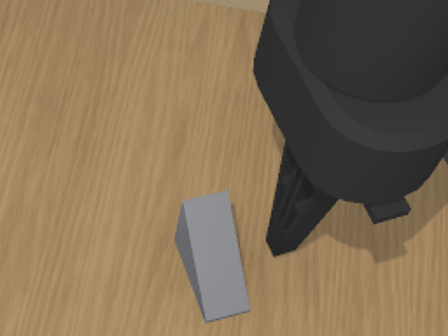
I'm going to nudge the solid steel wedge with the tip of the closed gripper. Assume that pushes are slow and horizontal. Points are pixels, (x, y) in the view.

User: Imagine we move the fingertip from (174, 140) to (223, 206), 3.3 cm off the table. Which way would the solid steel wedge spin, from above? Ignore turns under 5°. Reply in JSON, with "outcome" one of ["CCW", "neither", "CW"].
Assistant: {"outcome": "CW"}
